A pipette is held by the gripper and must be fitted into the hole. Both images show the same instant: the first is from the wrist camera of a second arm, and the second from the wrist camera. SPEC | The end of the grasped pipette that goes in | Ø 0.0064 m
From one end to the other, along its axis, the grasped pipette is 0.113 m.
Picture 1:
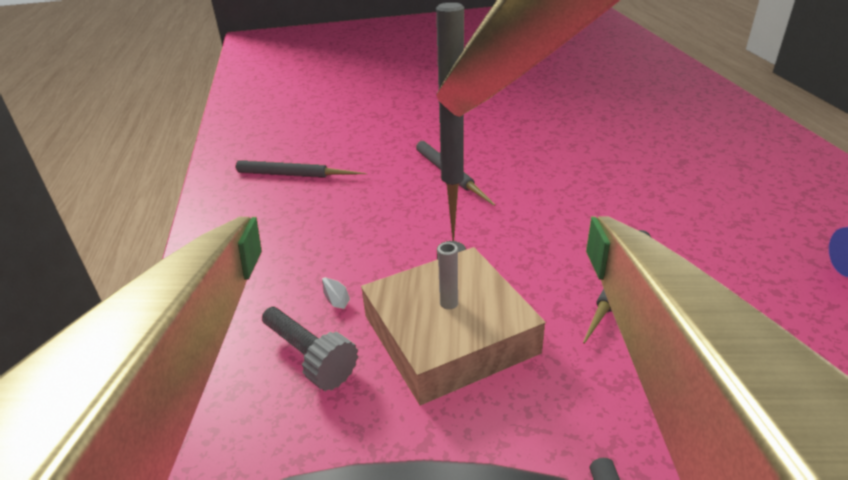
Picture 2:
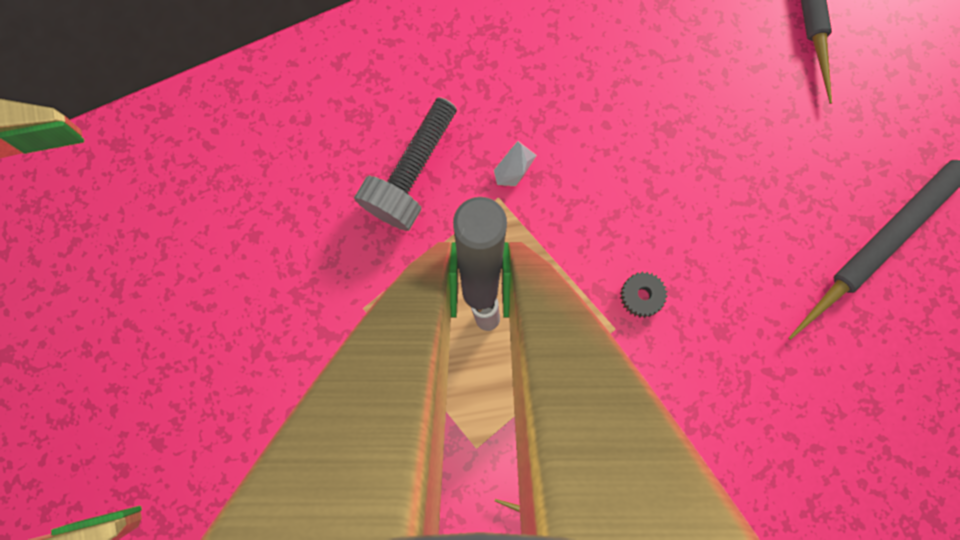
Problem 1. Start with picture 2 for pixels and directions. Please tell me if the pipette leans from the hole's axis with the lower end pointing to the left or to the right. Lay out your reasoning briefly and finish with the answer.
Lower end at [479, 310]
50 mm back along its center line: [479, 282]
If it were straight, that would be at [472, 283]
The difference has a component of 7.9 px to the right
At about 3.45 px/mm, that's 7.9 / 3.45 = 2.3 mm
Its top leans asin(2.3 / 50) = 3° that way, so its lower end points to the left
Answer: Left

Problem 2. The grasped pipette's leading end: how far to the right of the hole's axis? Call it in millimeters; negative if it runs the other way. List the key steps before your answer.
Lower end at [479, 310], hole at [484, 303]
Gap along the axis ≈ 6.3 mm
Pushed straight in, it lands at [480, 312]
Its miss has a component of 3.5 px to the left
Scale that way ≈ 2.72 px/mm
Offset = 3.5 / 2.72 = 1.3 mm
Answer: -1.3

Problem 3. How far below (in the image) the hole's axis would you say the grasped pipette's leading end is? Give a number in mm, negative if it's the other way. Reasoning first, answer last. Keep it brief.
Lower end at [479, 310], hole at [484, 303]
Gap along the axis ≈ 6.3 mm
Pushed straight in, it lands at [480, 312]
Its miss has a component of 9.0 px toward the bottom of the picture
Scale that way ≈ 2.7 px/mm
Offset = 9.0 / 2.7 = 3.3 mm
Answer: 3.3

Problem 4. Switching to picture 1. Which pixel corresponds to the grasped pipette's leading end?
[453, 240]

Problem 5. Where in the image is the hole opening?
[447, 248]

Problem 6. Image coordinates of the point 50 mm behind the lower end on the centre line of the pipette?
[452, 150]

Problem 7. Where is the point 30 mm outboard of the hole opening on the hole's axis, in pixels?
[446, 198]

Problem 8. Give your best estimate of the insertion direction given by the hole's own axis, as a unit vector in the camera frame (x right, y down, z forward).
[0.04, 0.80, 0.59]

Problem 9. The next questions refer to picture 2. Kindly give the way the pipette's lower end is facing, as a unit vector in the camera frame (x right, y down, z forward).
[0.00, 0.21, 0.98]

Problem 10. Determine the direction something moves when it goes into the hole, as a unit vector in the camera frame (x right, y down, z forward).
[0.05, 0.21, 0.98]

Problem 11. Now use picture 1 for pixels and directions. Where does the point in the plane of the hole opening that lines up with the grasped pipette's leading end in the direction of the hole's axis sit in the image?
[453, 250]
